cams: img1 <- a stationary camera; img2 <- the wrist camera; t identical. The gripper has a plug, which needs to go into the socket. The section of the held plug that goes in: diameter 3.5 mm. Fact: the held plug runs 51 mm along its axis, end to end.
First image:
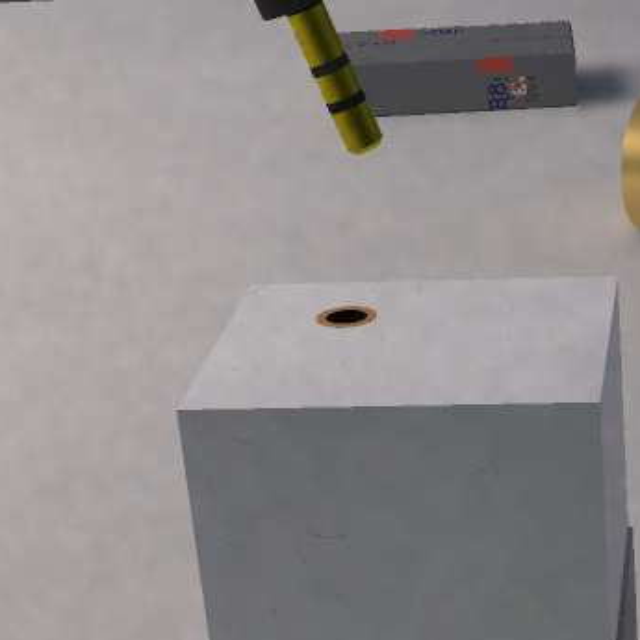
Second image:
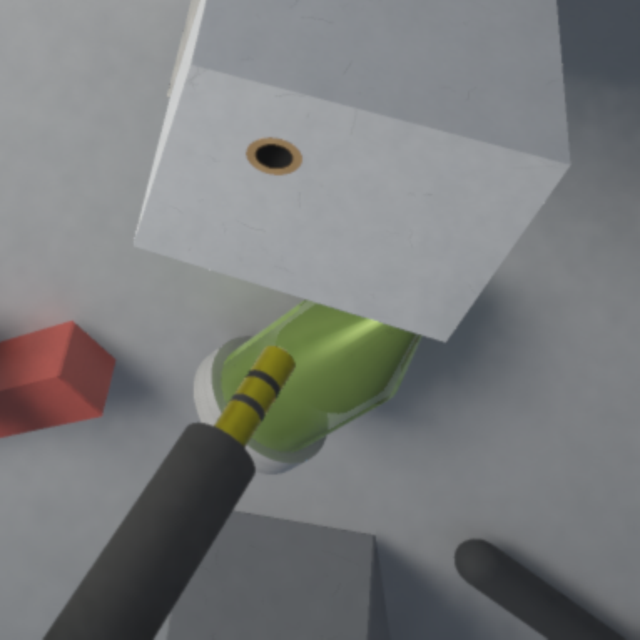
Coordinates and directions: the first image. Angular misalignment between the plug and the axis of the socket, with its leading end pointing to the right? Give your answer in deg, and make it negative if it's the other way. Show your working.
Leading end at (367, 148)
10 mm back along its center line: (320, 45)
If it were straight, that would be at (357, 37)
The difference has a component of 36.6 px to the left
At about 11.39 px/mm, that's 36.6 / 11.39 = 3.2 mm
Its tail end leans asin(3.2 / 10) = 19° that way, so its leading end points to the right
Final answer: 19
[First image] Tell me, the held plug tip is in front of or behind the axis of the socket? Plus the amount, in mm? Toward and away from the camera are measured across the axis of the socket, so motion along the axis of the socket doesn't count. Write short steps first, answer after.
The first image: leading end at (367, 148), socket at (346, 317)
The second image: leading end at (281, 355), socket at (274, 156)
Let g be the gap along the axis, d the offset away from the first image's camera, and s the offset to the right in the first image
s ≈ 3.5 mm
In the first image it looks 14.9 mm out along the axis: 0.94 g + 0.34 d = 14.9
In the second image it looks 20.5 mm out along the axis: 0.72 g - 0.69 d - 0.02 s = 20.5
Solving: g = 19.3 mm, d = -9.6 mm
Final answer: in front, 9.6 mm
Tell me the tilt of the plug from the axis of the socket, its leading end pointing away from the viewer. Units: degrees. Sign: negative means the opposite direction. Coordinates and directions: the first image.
-3
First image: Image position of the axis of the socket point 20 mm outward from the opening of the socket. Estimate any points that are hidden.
(326, 116)
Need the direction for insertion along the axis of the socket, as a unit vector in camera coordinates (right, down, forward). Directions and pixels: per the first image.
[0.04, 0.89, 0.45]
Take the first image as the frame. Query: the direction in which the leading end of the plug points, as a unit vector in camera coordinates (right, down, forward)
[0.37, 0.84, 0.40]
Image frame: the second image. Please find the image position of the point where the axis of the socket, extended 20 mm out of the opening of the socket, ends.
(251, 298)
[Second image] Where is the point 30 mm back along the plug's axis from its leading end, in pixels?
(136, 579)
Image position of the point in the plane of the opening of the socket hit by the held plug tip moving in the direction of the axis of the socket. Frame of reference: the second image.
(299, 218)
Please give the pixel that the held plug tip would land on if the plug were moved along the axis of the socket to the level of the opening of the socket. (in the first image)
(386, 348)
